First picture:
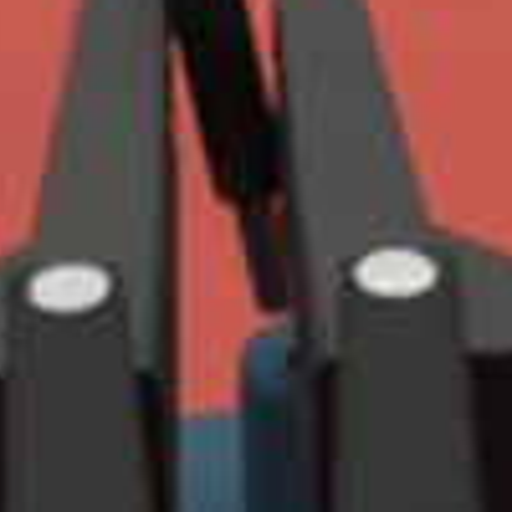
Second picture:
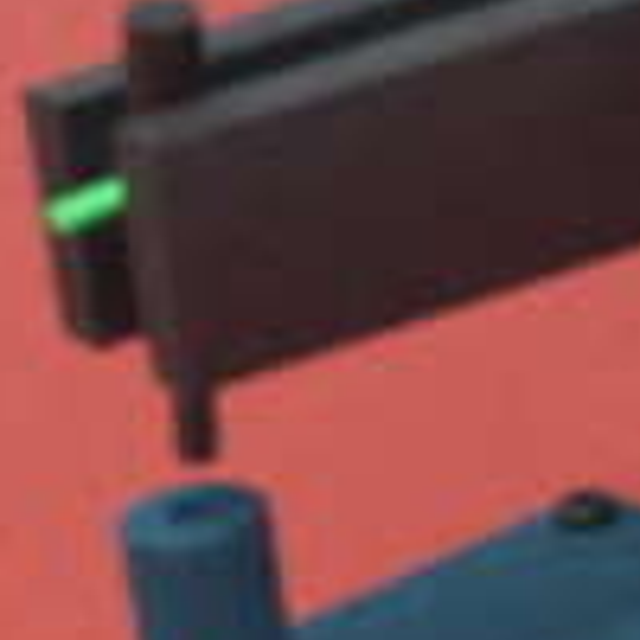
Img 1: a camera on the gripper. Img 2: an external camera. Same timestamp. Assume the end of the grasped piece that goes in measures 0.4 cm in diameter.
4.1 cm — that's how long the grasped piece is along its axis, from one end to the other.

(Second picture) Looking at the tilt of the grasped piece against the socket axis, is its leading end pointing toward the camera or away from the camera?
Away
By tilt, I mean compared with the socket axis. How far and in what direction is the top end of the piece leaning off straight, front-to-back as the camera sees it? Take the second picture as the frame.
9° toward the camera
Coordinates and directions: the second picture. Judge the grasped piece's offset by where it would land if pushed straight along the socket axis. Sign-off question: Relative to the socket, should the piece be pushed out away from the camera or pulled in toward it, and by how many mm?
Out away from the camera, 2 mm
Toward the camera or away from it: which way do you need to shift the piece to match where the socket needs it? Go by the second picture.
Away
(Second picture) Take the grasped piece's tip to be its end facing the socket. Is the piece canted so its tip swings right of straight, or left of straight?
Left
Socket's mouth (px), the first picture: (310, 355)
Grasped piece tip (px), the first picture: (278, 302)
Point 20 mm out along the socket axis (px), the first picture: (306, 162)
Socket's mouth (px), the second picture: (192, 510)
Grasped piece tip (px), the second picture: (198, 454)
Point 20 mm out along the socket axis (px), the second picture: (154, 287)
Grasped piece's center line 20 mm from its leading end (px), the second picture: (180, 241)
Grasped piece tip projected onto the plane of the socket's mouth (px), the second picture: (209, 518)
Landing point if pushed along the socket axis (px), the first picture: (280, 357)
